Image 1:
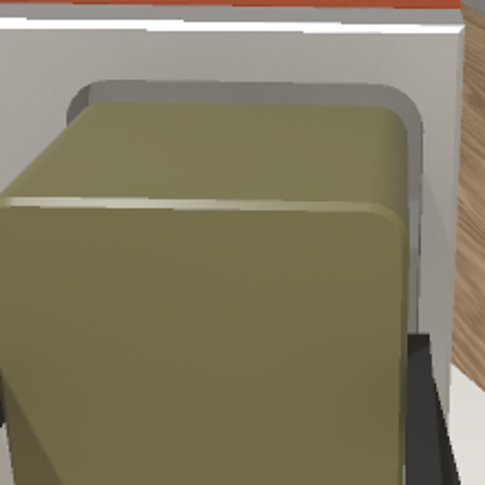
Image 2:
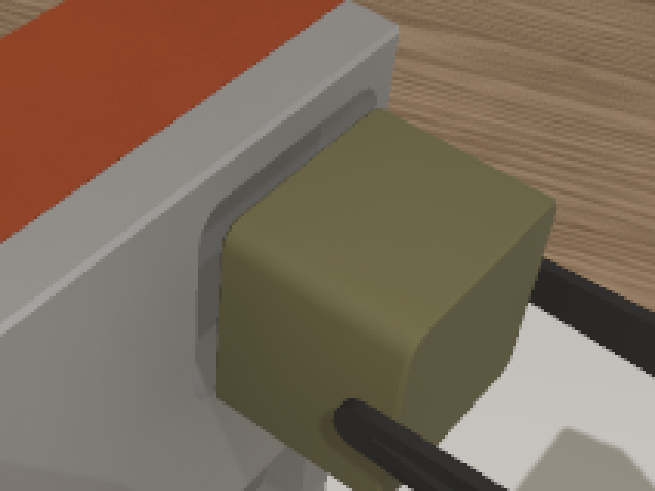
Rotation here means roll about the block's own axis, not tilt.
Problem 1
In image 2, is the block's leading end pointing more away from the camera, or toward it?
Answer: away

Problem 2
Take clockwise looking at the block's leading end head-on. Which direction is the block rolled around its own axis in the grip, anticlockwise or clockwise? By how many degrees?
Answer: 0.0 degrees
